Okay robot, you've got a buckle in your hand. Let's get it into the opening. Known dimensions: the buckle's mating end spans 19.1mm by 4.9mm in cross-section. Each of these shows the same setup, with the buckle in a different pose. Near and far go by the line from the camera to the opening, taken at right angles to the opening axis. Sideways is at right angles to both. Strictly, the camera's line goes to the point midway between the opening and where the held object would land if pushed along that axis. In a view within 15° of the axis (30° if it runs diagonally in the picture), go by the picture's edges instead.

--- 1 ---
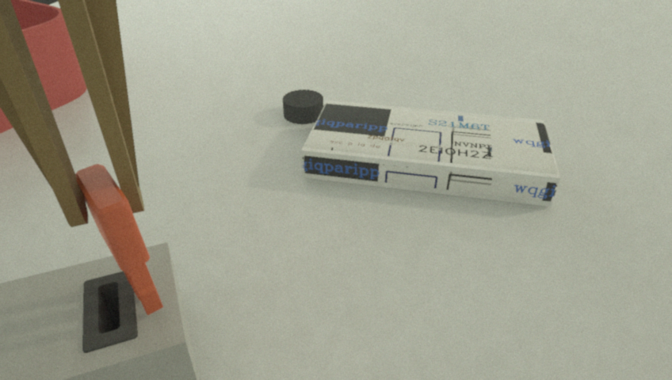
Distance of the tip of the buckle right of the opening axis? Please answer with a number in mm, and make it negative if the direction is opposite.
10.7
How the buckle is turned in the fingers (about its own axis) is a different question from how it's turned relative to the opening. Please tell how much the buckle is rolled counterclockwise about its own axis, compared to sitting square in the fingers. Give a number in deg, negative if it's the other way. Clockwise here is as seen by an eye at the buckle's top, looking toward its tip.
15
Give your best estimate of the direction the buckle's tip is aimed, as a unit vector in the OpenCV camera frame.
[0.05, 0.79, 0.61]
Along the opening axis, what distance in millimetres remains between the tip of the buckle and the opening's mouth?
1.3 mm

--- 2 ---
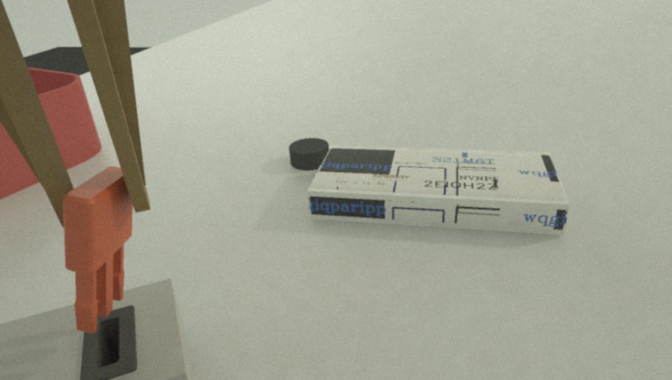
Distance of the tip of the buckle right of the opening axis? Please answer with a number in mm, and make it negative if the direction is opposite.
0.7
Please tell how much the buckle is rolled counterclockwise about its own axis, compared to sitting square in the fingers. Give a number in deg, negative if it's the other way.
-27
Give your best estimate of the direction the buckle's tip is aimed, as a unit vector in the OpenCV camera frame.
[-0.18, 0.91, 0.38]
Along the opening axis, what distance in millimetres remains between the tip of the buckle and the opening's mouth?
8.8 mm

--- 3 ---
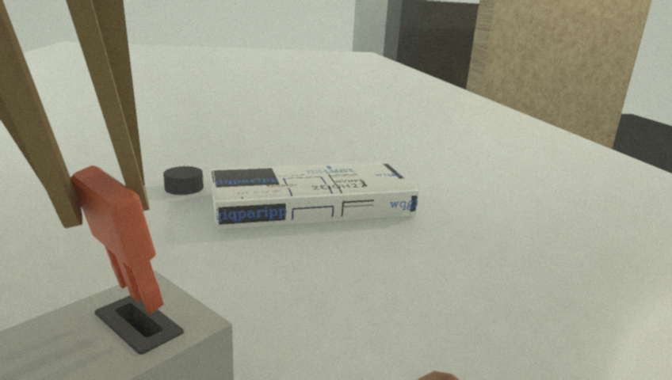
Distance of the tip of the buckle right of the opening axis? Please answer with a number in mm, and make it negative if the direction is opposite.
1.7
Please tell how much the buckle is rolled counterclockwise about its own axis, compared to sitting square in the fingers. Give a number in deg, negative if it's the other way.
28
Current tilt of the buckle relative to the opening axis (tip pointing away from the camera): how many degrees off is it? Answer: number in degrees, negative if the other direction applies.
13
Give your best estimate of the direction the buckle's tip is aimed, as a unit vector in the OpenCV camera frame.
[0.00, 0.80, 0.59]
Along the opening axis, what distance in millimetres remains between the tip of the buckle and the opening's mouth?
8.0 mm

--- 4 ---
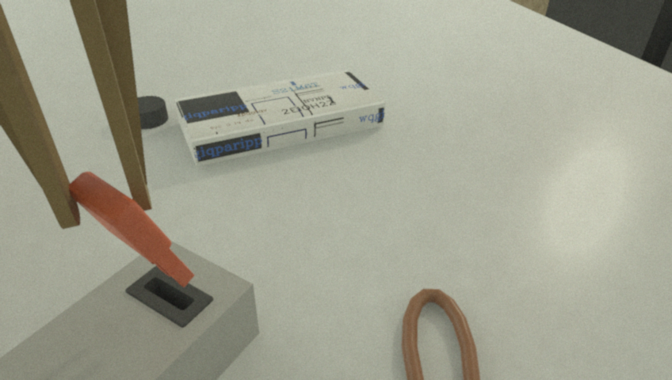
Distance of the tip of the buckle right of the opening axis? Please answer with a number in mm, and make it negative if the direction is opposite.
3.1
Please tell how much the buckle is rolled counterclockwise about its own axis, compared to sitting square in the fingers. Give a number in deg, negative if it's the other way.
32
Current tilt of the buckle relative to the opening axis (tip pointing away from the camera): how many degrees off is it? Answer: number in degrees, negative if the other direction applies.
11
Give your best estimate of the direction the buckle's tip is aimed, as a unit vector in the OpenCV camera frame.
[0.18, 0.57, 0.80]
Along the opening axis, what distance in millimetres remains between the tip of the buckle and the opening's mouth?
15.3 mm

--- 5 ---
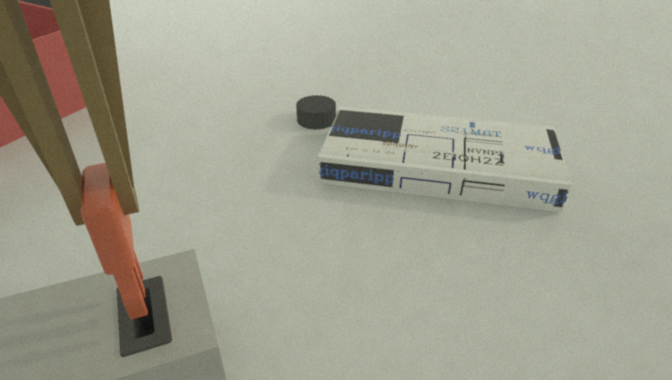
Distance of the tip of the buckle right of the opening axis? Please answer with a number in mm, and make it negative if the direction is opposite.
0.0
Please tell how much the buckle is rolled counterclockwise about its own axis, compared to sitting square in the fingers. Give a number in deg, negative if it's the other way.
0
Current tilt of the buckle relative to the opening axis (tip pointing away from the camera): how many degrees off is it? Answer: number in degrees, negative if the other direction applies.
0
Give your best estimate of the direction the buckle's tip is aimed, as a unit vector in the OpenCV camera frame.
[0.00, 0.80, 0.59]
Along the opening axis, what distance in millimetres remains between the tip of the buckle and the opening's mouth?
7.2 mm
